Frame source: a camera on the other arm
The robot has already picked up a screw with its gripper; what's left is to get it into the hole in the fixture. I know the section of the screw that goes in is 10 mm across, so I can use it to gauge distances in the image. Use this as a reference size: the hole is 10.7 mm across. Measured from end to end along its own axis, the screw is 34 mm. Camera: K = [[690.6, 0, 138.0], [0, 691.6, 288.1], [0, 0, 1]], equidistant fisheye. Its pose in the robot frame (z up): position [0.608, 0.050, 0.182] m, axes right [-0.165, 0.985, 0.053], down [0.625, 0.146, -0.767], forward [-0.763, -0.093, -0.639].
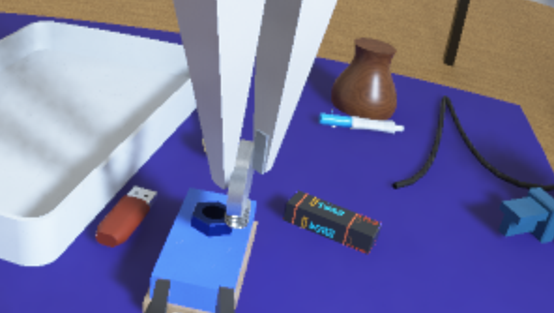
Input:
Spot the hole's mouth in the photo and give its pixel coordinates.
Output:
[214, 212]

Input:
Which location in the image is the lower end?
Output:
[236, 222]

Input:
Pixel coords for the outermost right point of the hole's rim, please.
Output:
[226, 214]

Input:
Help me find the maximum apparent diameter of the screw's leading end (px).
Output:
23 px

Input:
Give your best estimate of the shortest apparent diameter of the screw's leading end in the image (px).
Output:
14 px

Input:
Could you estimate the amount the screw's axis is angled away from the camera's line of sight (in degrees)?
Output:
53°

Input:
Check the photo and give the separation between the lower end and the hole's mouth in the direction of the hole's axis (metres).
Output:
0.000 m

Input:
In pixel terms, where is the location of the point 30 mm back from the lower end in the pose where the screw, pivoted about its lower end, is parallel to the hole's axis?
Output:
[247, 158]

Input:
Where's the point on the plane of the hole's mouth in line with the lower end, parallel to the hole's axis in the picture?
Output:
[236, 223]

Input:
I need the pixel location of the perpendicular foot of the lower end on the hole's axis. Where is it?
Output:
[214, 211]

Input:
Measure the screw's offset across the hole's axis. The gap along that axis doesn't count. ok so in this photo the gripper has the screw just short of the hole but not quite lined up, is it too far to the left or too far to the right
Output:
too far to the right

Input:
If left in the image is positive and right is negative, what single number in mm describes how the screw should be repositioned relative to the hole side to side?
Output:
+10 mm

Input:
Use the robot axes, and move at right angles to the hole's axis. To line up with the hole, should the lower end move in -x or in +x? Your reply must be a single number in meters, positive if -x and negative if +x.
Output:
0.006

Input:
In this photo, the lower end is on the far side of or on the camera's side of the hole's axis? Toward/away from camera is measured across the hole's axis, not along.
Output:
camera's side

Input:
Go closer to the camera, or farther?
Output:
Farther.

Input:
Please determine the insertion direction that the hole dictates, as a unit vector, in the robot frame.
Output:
[0.00, 0.00, -1.00]

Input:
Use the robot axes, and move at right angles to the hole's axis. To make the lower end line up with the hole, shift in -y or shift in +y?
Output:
-y
